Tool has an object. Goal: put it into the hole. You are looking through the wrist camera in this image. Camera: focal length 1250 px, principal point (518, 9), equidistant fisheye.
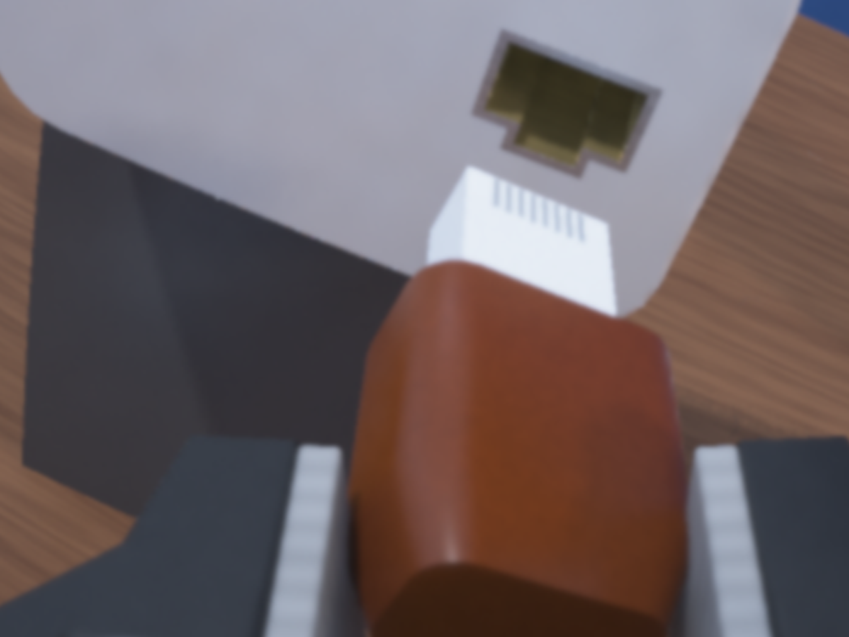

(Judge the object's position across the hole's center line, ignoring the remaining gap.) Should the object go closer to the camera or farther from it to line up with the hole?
Closer
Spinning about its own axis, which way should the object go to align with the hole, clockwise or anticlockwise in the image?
It should go anticlockwise.
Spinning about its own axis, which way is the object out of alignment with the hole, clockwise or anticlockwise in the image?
It's out clockwise.
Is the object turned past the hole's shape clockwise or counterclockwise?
clockwise
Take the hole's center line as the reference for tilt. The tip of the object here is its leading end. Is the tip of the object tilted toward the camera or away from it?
away
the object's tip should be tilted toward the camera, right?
yes
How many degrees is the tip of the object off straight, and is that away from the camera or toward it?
4°, away from the camera
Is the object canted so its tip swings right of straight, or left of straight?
Left
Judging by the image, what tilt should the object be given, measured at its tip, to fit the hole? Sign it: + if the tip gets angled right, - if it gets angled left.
11°
